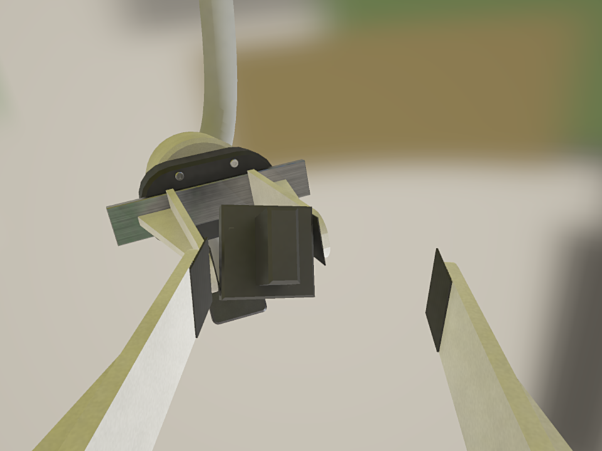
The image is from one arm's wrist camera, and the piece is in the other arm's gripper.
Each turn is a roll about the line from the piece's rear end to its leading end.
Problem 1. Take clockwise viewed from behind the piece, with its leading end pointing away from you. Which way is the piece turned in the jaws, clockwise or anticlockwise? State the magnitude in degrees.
16° anticlockwise
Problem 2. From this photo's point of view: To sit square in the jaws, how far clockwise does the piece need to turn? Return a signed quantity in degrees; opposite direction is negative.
-16
